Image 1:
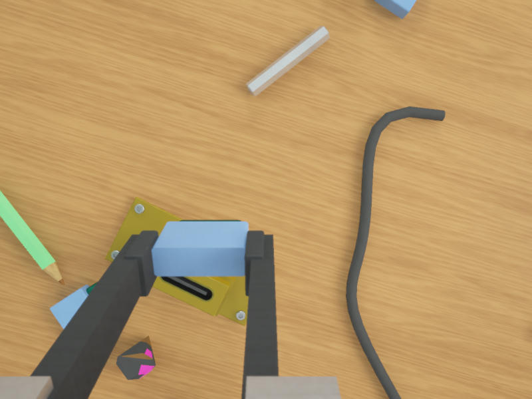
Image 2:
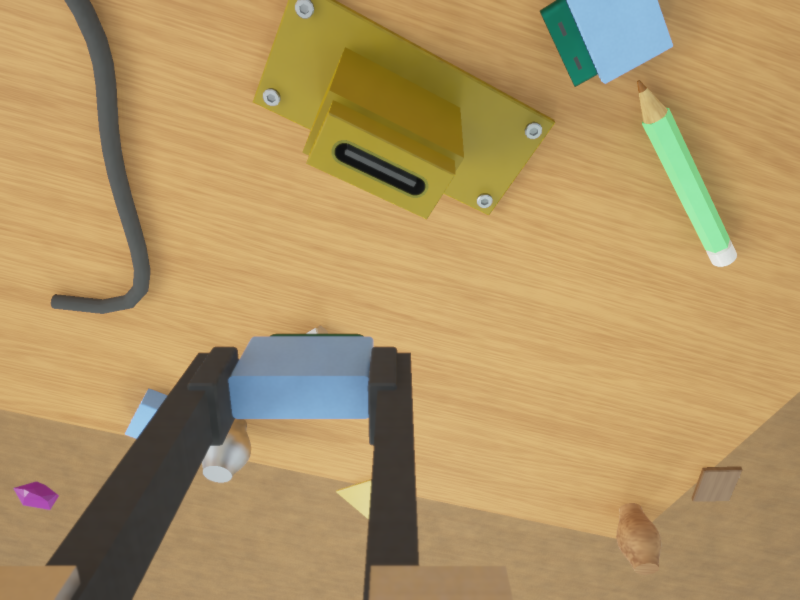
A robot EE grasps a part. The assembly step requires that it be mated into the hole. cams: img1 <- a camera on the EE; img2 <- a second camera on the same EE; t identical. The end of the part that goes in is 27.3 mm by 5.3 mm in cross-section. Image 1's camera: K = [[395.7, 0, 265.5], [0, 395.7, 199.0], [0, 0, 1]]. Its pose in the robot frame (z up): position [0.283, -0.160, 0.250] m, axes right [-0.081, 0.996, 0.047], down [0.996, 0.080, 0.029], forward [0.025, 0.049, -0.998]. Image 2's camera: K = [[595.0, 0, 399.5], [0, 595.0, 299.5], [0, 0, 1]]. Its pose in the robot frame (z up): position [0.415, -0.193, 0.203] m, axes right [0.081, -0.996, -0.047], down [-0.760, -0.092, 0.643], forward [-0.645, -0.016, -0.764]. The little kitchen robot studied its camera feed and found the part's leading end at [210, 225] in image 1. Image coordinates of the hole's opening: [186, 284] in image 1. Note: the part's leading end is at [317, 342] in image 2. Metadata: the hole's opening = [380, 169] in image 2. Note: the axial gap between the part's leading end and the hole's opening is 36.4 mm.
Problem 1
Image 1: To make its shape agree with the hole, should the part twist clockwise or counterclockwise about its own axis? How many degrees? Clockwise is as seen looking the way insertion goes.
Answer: clockwise, 27°
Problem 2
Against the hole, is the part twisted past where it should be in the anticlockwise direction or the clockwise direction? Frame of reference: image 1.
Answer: anticlockwise
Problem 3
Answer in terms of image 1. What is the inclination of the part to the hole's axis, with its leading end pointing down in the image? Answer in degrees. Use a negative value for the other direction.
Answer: -19
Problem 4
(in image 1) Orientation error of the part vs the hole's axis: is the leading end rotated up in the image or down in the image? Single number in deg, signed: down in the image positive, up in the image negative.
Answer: -19
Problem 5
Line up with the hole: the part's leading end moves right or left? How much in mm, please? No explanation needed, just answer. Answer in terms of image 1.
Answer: left, 16 mm
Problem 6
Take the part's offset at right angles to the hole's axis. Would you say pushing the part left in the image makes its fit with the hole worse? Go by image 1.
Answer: No
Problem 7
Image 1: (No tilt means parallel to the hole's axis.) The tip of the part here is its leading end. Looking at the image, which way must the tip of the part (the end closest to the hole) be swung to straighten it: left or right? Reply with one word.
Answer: left
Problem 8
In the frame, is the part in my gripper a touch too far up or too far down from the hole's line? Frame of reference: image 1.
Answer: up
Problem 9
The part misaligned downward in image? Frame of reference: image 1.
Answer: No
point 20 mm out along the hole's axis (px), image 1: [180, 295]
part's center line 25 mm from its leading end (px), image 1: [201, 255]
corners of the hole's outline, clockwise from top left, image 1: [164, 267], [214, 291], [208, 302], [159, 278]
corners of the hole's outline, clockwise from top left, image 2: [340, 139], [428, 182], [418, 198], [331, 157]
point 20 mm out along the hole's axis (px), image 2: [375, 206]
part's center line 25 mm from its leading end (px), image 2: [303, 387]
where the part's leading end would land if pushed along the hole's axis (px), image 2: [334, 263]
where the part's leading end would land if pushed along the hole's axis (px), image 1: [217, 218]
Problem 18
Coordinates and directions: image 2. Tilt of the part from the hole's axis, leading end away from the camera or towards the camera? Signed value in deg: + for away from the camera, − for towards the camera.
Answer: 19
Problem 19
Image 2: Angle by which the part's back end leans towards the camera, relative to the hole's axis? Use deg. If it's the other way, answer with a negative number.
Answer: 19
